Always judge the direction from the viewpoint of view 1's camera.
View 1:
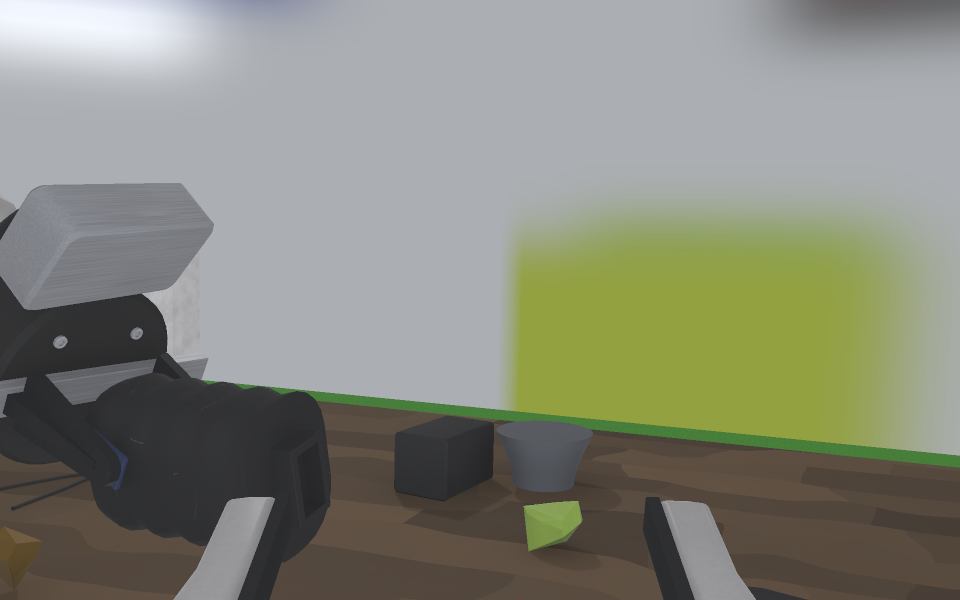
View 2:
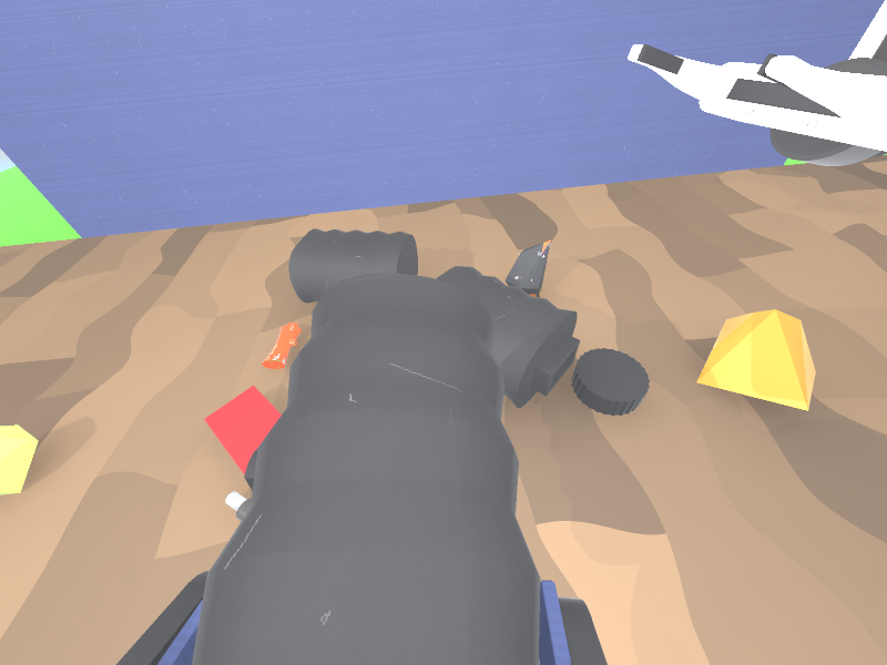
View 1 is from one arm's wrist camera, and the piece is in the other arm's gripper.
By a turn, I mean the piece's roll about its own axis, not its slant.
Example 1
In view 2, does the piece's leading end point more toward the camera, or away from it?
away
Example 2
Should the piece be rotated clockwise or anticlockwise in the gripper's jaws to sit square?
clockwise
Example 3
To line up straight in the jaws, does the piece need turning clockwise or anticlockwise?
clockwise
